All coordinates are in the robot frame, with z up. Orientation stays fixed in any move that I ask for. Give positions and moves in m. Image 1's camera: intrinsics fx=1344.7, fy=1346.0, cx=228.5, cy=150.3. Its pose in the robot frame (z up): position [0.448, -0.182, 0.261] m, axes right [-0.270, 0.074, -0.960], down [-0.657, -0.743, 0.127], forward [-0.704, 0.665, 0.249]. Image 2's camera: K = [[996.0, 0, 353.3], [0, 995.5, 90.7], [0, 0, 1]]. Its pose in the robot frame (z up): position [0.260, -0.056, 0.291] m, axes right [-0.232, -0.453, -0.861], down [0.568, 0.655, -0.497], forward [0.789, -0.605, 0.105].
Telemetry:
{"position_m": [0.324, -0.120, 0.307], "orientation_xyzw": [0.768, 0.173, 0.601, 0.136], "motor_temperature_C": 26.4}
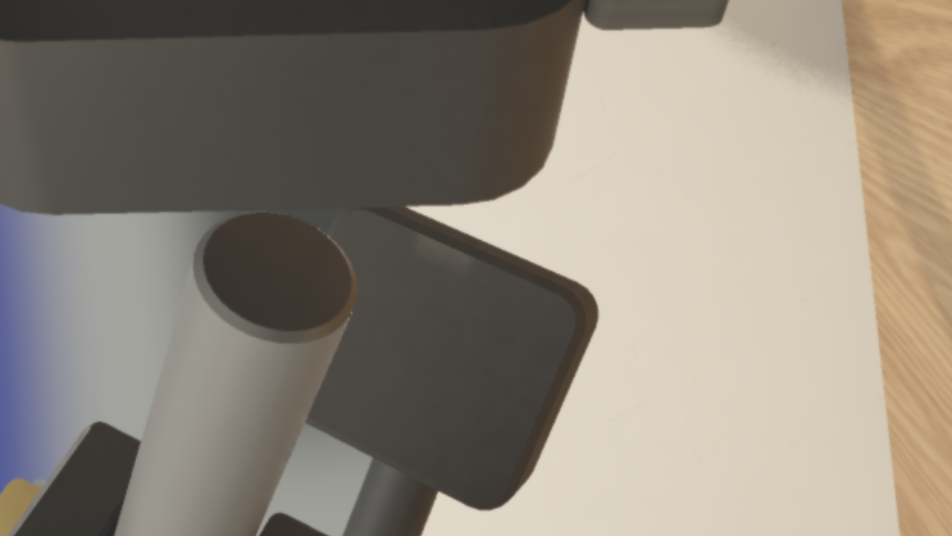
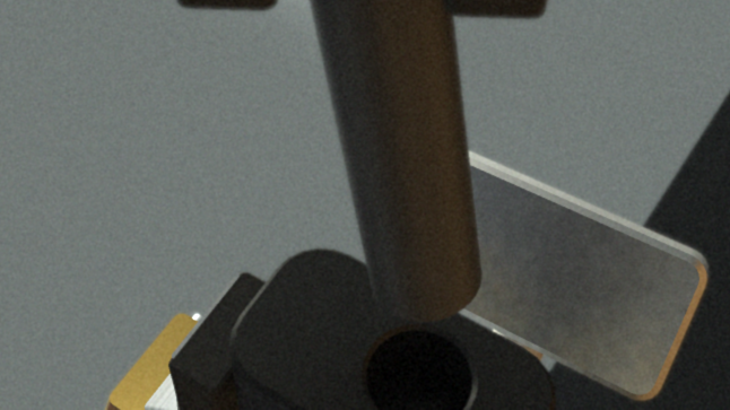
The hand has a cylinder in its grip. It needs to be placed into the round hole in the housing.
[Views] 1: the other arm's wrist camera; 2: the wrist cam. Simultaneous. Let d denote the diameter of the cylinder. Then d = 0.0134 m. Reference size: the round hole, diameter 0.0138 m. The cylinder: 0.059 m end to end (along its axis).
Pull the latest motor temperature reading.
26.4 C
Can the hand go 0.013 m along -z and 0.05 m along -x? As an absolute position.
[0.274, -0.120, 0.294]
